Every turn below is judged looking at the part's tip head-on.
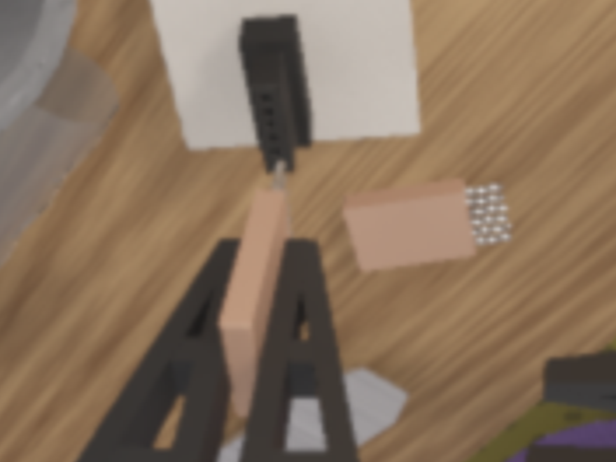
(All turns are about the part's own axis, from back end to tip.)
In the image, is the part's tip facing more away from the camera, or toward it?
away
